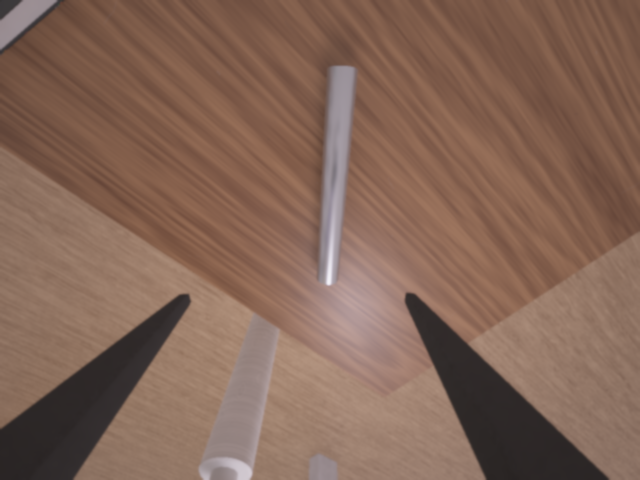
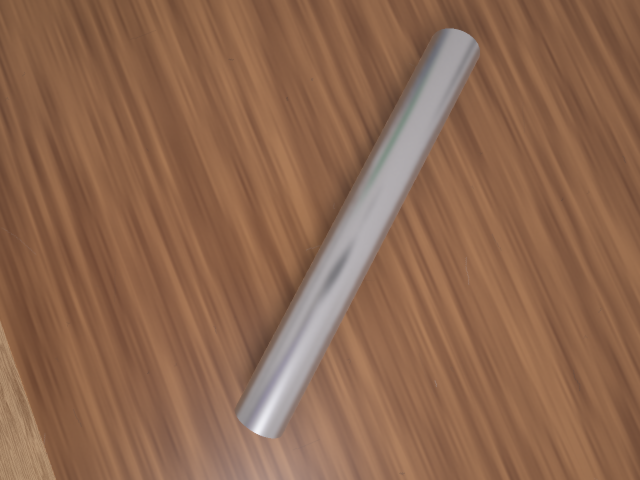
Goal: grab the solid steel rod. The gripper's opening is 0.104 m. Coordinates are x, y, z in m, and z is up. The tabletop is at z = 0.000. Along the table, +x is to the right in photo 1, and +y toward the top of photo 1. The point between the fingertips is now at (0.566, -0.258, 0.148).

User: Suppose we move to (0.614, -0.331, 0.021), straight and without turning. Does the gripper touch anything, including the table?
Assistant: No
